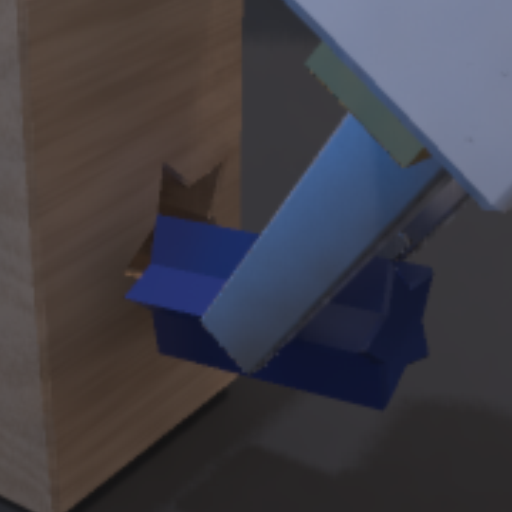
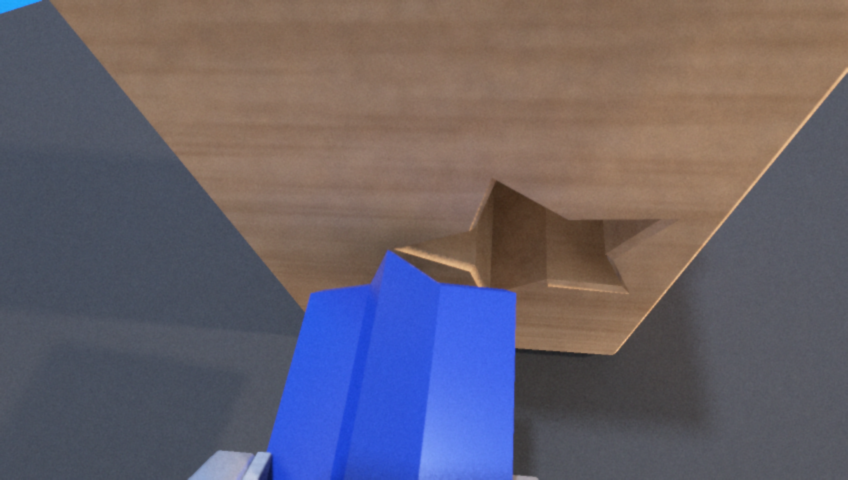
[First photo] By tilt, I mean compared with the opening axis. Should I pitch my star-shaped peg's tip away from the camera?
No.

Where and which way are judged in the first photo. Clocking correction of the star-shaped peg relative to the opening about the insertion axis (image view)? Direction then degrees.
CCW 10 deg

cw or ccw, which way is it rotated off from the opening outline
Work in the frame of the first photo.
cw

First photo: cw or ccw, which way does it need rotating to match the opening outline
ccw

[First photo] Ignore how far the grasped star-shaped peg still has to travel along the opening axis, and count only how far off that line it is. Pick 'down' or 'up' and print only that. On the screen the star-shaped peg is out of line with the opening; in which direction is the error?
down

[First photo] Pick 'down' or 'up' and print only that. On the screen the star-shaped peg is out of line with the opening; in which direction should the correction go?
up

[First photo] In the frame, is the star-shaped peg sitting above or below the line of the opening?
Below

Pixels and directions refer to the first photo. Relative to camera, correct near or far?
Far

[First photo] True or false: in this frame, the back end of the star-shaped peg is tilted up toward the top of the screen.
True

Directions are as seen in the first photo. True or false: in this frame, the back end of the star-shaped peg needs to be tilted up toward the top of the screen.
False
